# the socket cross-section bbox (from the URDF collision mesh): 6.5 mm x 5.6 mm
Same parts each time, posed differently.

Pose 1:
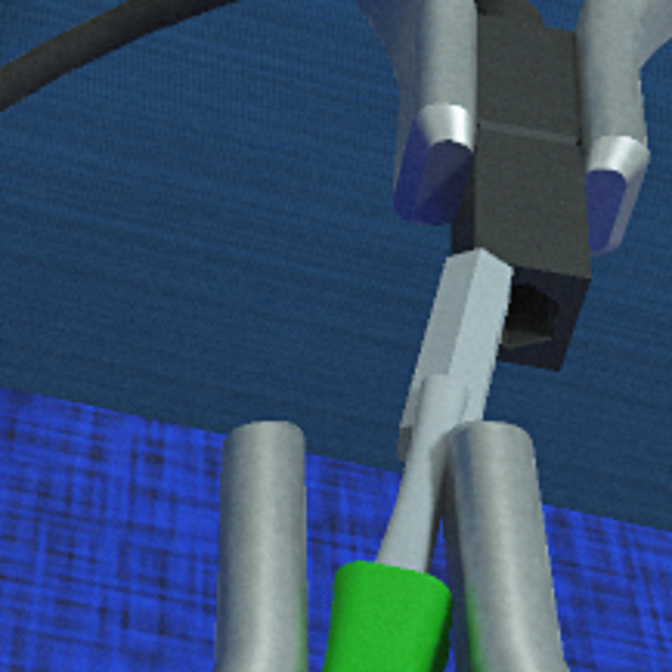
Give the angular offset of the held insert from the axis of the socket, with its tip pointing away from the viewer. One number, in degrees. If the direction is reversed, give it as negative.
2
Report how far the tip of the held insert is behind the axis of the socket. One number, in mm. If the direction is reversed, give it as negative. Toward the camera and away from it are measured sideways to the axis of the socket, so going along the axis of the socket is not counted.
-6.0
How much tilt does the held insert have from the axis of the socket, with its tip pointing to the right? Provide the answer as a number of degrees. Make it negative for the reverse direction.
9
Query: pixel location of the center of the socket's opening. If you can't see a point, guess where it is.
x=518, y=316

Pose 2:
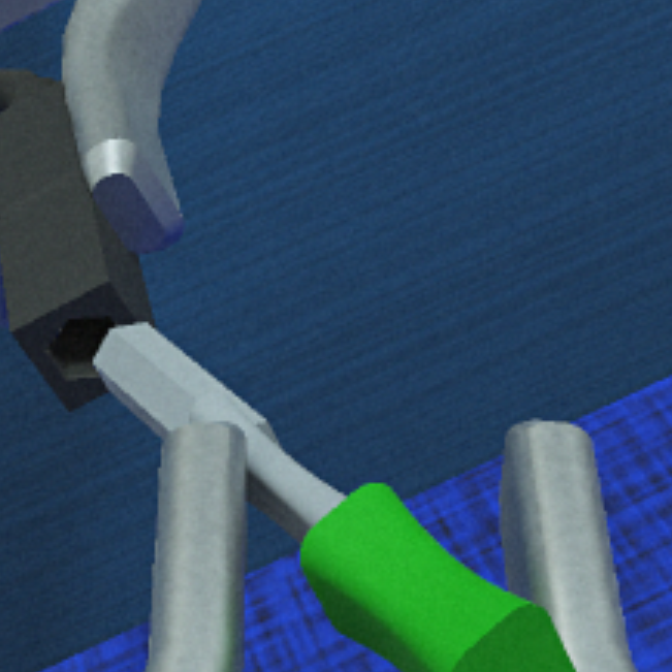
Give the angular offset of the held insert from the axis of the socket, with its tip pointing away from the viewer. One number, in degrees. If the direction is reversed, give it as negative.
9
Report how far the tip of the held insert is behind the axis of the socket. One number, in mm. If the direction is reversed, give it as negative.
-8.3
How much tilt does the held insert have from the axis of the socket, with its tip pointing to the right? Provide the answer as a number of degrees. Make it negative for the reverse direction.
-20
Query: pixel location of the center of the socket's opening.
x=88, y=347

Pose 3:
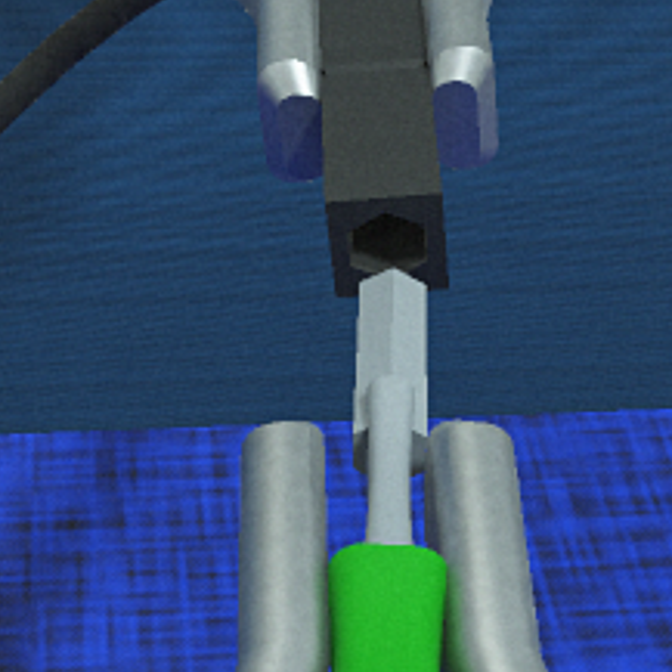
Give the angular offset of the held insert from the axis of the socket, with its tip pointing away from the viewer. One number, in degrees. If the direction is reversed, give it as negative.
9
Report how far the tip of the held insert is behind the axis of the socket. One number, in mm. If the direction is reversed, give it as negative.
0.0
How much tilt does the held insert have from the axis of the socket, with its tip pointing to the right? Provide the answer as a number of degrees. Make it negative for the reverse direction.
3
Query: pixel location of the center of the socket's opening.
x=388, y=246

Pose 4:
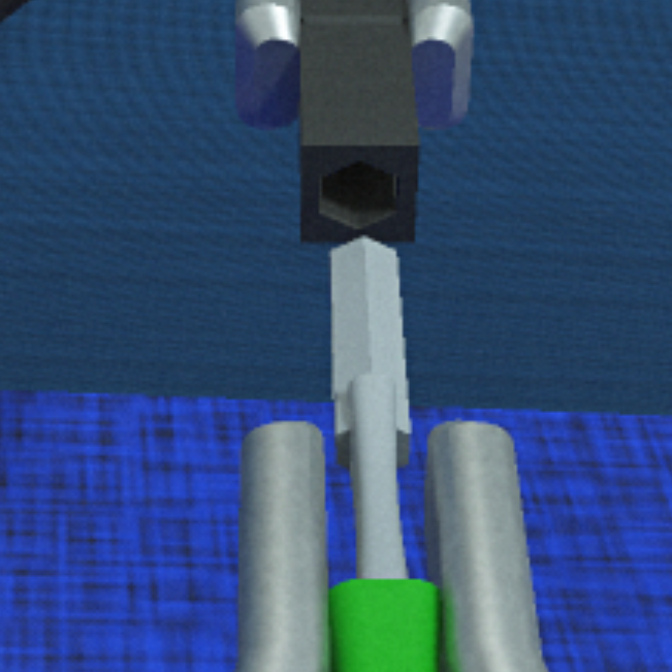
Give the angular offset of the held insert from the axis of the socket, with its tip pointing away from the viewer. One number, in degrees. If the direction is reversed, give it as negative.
0
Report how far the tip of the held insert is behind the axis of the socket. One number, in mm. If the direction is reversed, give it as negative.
0.0
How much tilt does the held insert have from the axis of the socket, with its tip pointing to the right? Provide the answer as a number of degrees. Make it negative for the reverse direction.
0
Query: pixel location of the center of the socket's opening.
x=359, y=195

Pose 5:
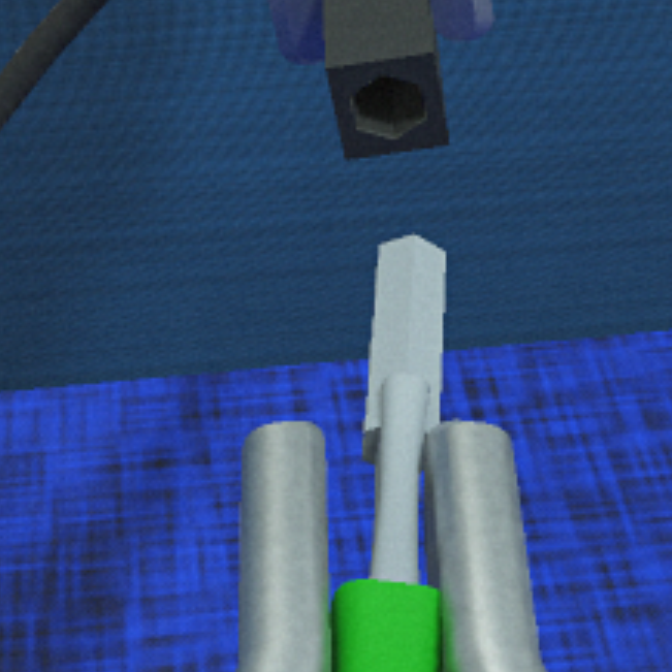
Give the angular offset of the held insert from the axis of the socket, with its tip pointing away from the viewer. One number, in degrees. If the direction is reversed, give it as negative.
-1
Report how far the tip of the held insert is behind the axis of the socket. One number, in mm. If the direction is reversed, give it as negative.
-1.5
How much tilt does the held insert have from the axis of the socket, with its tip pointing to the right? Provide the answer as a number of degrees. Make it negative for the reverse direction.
6
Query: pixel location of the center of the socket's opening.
x=388, y=107

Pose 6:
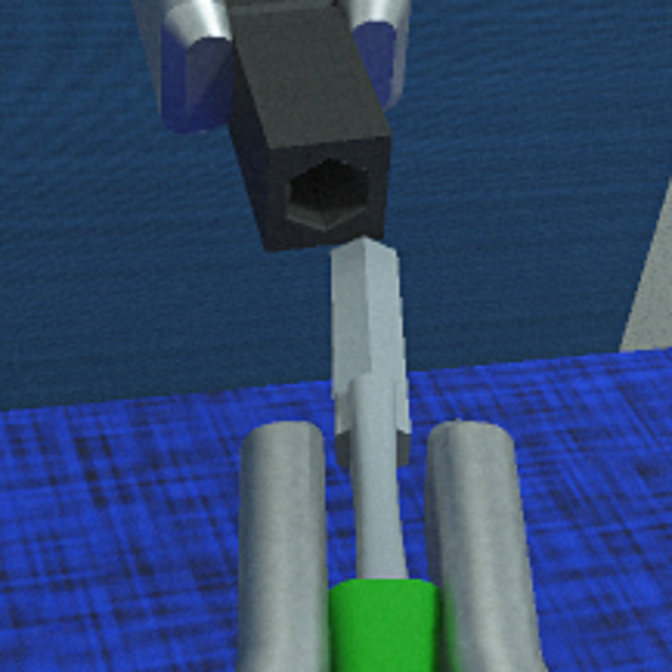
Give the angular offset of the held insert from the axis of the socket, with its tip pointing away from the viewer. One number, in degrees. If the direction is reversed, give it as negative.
4
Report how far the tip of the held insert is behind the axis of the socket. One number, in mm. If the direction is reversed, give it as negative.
7.1
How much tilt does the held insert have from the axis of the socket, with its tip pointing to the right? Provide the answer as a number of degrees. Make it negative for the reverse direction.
11
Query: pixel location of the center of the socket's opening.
x=327, y=194

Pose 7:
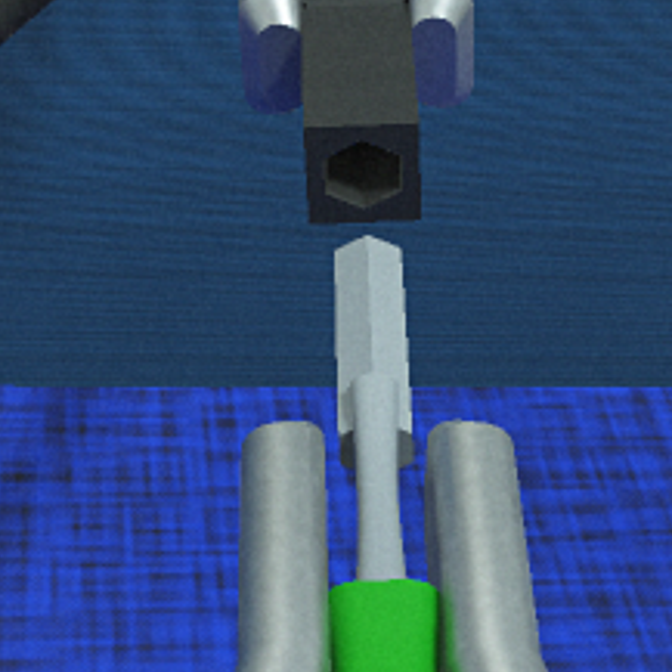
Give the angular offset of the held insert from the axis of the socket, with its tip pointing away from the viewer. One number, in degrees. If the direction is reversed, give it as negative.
0
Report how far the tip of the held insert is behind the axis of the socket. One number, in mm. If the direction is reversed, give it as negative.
0.0
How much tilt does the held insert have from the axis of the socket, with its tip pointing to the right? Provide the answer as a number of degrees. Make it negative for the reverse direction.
0
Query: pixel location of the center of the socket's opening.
x=363, y=174

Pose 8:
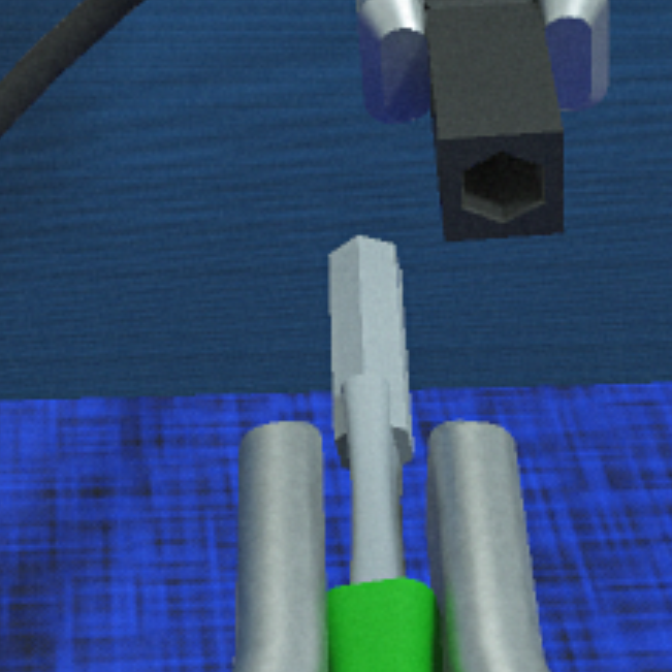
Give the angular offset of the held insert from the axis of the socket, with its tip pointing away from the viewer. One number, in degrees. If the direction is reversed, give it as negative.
0
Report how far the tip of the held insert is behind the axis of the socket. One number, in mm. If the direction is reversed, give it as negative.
4.4
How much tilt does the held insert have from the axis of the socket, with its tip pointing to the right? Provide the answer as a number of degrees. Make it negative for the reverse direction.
0
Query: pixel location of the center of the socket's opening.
x=502, y=187
